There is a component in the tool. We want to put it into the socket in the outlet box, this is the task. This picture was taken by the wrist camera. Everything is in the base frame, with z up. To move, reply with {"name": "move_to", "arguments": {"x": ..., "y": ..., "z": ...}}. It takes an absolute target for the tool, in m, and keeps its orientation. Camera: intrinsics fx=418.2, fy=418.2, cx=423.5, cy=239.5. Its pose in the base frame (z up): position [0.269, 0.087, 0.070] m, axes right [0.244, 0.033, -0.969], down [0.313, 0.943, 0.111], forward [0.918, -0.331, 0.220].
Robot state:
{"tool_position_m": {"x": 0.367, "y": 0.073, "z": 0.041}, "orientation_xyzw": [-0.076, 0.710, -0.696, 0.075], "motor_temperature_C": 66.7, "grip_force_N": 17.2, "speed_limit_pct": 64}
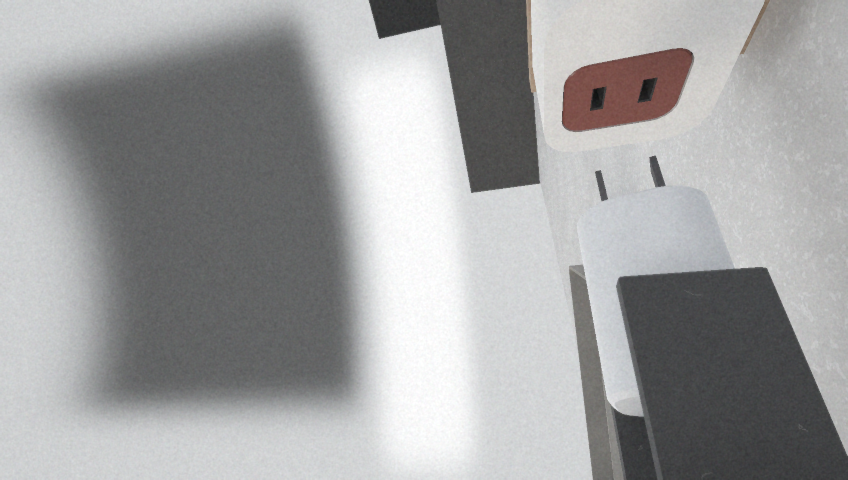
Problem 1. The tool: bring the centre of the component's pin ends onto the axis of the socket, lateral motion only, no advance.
{"name": "move_to", "arguments": {"x": 0.364, "y": 0.073, "z": 0.038}}
